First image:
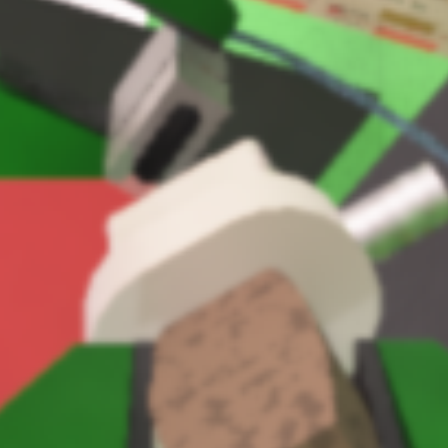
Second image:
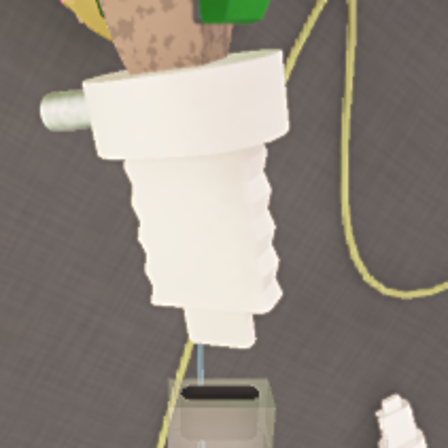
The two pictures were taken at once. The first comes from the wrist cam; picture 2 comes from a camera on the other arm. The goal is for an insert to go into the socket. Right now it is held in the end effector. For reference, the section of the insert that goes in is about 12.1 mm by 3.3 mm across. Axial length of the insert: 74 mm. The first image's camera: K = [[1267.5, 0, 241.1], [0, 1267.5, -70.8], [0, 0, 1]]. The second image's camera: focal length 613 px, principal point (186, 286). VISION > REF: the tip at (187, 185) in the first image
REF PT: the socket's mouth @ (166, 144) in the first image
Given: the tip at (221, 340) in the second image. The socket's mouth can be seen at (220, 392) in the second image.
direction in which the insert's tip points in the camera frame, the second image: [0.16, 0.90, 0.40]
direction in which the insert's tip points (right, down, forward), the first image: [-0.15, -0.12, 0.98]
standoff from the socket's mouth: 8.2 mm
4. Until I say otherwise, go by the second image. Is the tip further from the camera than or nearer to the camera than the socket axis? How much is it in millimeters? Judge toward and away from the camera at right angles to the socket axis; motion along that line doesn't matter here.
3.4 mm further
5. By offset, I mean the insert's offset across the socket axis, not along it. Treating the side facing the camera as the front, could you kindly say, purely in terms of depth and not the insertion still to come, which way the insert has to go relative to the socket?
Toward the front
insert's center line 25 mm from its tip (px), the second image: (199, 199)
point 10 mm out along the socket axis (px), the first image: (166, 177)
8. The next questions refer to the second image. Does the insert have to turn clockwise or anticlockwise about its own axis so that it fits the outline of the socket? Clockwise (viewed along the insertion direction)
anticlockwise
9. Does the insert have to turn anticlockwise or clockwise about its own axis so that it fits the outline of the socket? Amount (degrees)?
28 deg anticlockwise
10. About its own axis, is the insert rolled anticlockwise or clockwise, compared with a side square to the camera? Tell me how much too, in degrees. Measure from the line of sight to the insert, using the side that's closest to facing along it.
29 deg clockwise
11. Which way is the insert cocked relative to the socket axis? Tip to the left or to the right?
right
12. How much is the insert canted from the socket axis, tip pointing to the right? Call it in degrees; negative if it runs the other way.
10
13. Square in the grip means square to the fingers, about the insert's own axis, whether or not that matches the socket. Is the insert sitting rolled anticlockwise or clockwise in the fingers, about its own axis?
anticlockwise
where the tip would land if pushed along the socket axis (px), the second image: (220, 381)
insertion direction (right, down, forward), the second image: [-0.01, 0.91, 0.40]
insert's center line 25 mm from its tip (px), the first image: (210, 256)
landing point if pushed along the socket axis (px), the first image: (186, 158)
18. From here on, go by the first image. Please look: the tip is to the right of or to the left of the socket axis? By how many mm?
2.7 mm right
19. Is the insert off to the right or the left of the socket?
It's off to the right.
